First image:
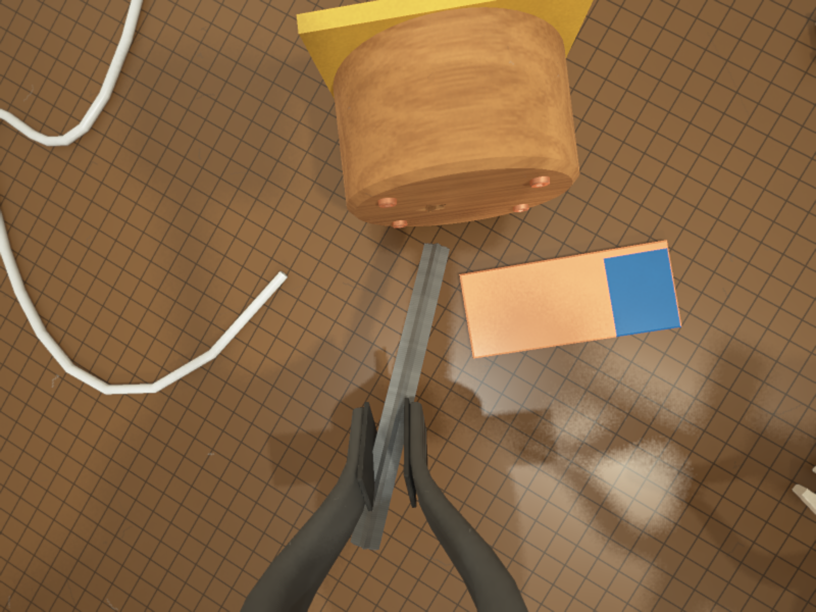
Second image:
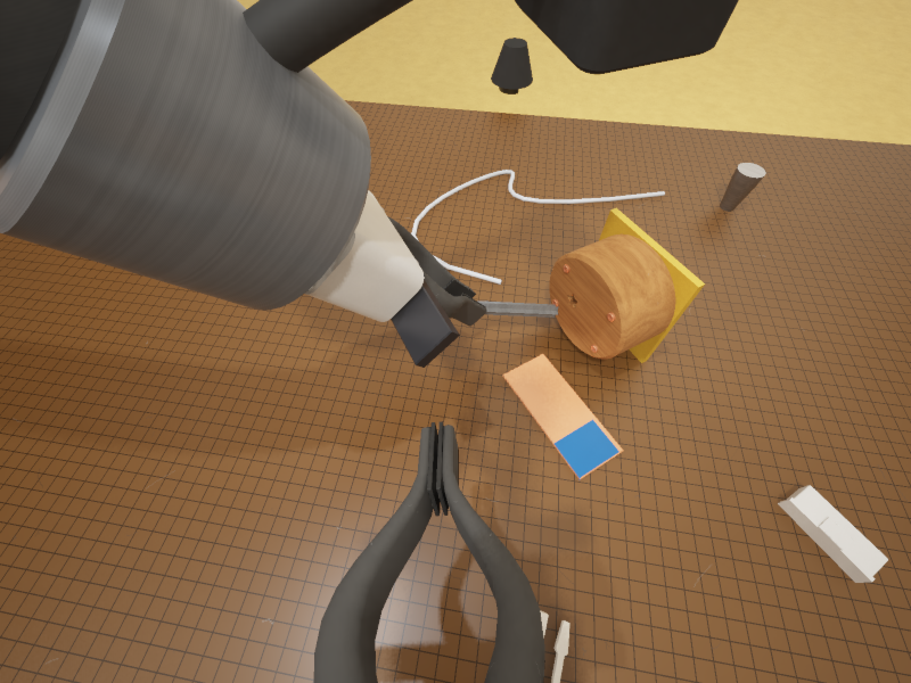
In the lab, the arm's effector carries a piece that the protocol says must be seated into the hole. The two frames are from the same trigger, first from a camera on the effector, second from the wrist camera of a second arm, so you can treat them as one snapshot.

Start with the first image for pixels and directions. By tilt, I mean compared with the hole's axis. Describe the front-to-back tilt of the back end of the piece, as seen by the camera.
Leaning toward the camera
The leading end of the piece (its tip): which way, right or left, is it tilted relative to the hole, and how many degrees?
Right, 19°
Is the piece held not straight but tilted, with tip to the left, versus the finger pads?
no
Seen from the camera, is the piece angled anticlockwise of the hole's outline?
No
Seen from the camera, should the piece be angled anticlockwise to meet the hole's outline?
Yes
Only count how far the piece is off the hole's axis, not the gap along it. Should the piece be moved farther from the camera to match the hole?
No
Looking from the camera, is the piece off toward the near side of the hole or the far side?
Far side
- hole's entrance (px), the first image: [433, 208]
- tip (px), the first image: [437, 246]
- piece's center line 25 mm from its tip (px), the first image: [417, 327]
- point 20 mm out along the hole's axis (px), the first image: [441, 277]
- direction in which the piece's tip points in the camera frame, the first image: [0.24, -0.95, 0.22]
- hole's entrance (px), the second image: [572, 300]
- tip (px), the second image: [556, 310]
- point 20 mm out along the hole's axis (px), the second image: [543, 313]
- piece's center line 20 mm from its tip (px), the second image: [524, 309]
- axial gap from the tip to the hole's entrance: 11 mm
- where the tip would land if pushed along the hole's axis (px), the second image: [571, 304]
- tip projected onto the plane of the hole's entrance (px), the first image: [433, 210]
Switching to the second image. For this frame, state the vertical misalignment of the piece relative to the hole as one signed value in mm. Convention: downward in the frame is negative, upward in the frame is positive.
-2 mm
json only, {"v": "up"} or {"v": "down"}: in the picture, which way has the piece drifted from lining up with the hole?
{"v": "down"}
